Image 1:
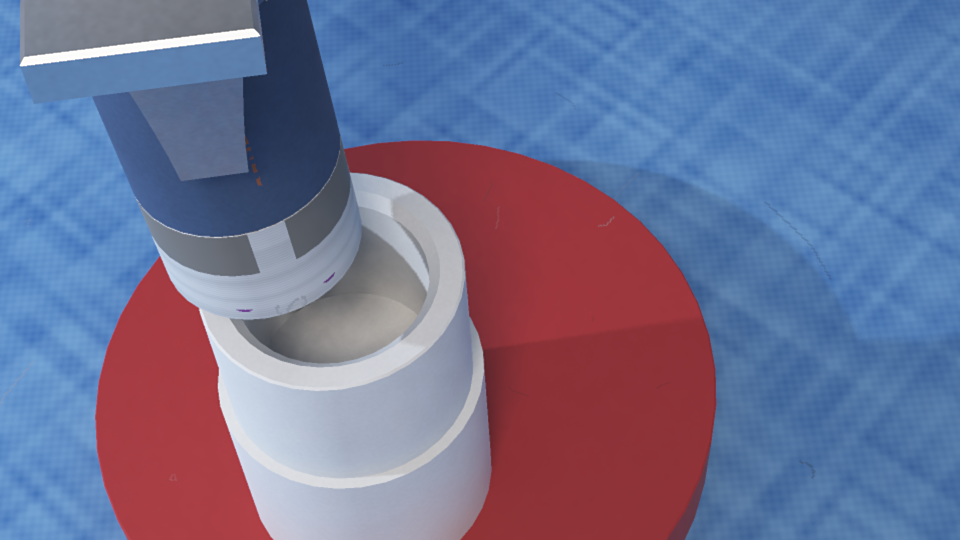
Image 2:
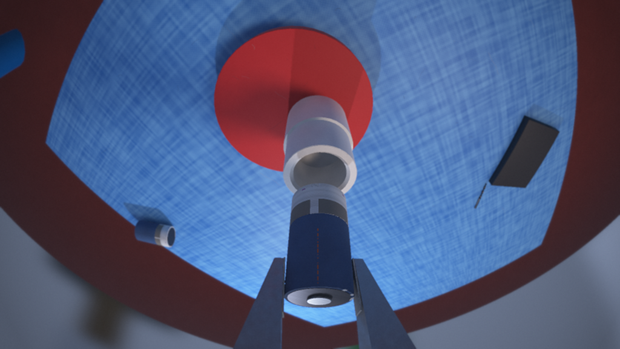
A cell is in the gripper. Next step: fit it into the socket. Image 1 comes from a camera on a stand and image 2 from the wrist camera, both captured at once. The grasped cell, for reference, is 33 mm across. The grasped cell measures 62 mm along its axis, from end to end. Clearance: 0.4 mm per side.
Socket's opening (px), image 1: (330, 274)
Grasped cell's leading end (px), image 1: (263, 239)
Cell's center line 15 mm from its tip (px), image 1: (243, 180)
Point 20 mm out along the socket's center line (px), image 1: (315, 202)
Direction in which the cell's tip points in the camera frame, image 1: [0.09, 0.60, 0.80]
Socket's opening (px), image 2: (320, 176)
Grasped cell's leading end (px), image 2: (318, 201)
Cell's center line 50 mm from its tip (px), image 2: (319, 278)
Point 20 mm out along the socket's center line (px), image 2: (321, 199)
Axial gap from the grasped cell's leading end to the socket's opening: 12.7 mm
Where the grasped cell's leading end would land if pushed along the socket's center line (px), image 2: (318, 187)
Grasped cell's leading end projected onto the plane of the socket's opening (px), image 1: (275, 283)

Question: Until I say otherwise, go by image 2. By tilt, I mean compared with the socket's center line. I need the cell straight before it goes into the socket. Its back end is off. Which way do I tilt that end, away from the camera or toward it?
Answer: Toward the camera.

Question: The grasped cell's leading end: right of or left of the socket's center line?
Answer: Left

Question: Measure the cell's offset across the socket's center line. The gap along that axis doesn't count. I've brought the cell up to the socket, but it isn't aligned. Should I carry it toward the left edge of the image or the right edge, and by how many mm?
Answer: The right edge, 1.5 mm

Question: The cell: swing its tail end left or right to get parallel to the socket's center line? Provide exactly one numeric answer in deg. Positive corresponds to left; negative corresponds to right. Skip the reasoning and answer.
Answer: -2

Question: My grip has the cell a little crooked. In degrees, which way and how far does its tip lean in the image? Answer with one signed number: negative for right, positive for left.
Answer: -2°

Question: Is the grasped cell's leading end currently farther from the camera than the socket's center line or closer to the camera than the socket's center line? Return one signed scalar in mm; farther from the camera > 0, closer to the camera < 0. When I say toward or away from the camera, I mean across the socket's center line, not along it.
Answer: 9.6

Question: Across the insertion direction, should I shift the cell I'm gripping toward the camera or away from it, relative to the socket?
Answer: I should shift it toward the camera.

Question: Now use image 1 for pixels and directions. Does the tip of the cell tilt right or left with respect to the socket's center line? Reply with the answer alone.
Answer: Right

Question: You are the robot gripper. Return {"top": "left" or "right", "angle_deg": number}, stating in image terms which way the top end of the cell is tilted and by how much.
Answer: {"top": "left", "angle_deg": 3}

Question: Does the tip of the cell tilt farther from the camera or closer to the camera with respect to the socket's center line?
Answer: Closer

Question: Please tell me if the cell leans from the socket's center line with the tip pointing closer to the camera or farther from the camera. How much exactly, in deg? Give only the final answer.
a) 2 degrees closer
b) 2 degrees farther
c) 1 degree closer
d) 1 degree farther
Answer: a
